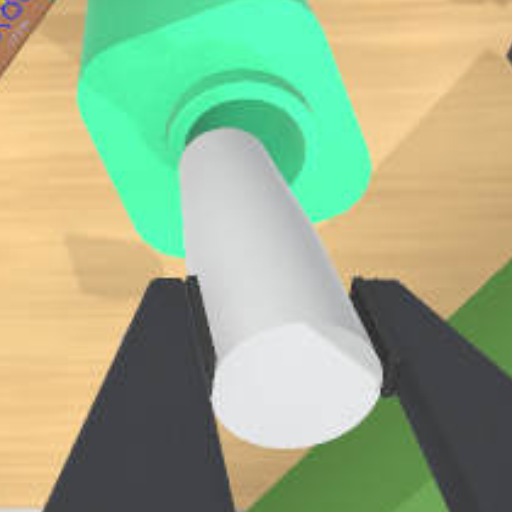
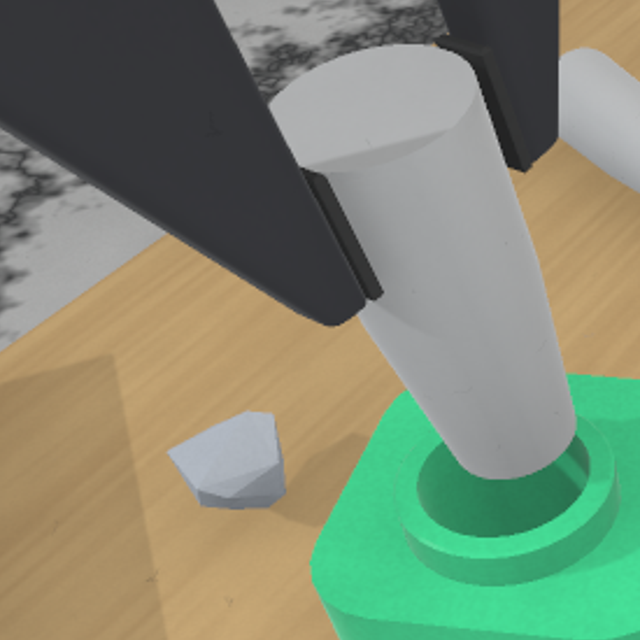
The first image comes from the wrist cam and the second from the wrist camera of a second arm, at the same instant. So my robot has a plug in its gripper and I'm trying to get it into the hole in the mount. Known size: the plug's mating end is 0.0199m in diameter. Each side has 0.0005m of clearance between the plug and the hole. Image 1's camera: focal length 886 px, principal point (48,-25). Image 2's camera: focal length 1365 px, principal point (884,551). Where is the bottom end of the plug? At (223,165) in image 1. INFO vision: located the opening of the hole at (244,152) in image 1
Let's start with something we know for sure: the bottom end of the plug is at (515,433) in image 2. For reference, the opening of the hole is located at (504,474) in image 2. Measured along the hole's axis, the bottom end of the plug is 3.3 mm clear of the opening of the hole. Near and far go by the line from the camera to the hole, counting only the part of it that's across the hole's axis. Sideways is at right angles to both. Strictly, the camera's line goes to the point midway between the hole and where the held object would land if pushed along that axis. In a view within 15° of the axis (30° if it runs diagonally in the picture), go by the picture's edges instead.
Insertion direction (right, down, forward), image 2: [-0.01, 0.66, 0.75]
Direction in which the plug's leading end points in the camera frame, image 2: [0.10, 0.62, 0.78]
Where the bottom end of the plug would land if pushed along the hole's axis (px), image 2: (520,452)
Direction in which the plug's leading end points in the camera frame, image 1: [-0.01, -0.40, 0.92]
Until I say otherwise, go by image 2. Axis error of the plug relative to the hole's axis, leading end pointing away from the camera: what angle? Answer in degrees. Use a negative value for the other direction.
1
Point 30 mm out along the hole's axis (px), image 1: (270,263)
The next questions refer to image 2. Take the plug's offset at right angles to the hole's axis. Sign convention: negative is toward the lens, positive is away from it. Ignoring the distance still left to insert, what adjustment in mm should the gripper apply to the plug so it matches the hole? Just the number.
-3
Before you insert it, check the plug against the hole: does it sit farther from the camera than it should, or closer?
Farther
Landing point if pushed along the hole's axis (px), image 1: (221,155)
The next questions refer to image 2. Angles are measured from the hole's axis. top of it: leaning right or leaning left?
left
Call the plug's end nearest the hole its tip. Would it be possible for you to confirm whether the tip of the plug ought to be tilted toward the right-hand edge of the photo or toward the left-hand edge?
It ought to be tilted toward the left-hand edge.
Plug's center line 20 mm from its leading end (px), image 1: (249,245)
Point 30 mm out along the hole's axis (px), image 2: (446,274)
